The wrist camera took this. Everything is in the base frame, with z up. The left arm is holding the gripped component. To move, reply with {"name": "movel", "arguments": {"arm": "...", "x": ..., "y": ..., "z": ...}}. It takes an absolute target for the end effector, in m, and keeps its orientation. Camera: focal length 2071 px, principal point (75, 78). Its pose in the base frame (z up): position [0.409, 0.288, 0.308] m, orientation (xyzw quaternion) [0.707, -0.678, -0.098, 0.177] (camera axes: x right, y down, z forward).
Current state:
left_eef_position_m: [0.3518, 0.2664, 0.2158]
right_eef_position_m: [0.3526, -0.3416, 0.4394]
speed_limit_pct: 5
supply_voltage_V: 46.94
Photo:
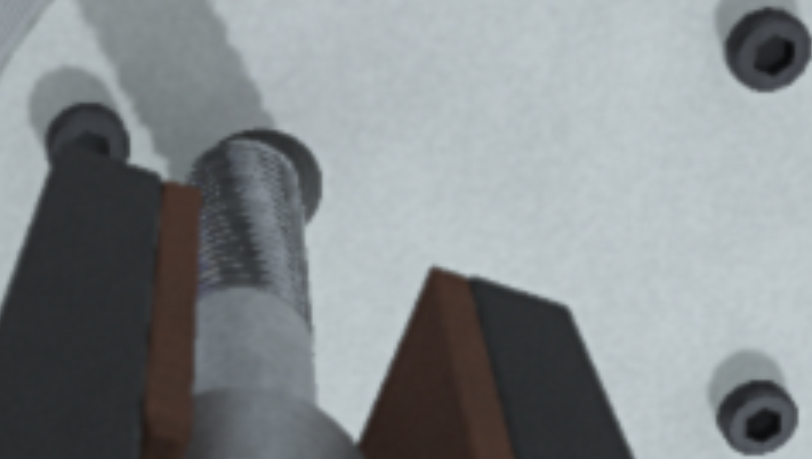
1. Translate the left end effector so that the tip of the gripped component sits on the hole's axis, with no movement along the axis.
{"name": "movel", "arguments": {"arm": "left", "x": 0.3515, "y": 0.2652, "z": 0.2158}}
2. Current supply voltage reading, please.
46.94 V
